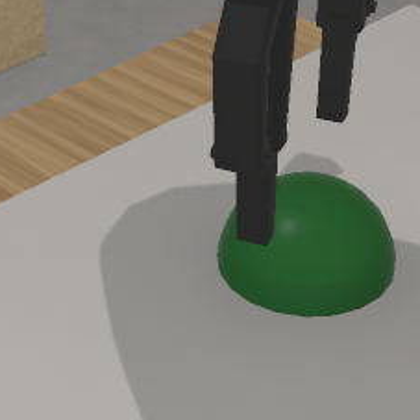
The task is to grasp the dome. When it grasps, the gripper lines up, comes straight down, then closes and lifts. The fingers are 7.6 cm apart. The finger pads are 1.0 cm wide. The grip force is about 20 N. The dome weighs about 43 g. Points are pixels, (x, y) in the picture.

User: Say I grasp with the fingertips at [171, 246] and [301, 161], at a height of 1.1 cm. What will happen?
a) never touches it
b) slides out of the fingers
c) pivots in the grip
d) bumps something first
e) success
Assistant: b
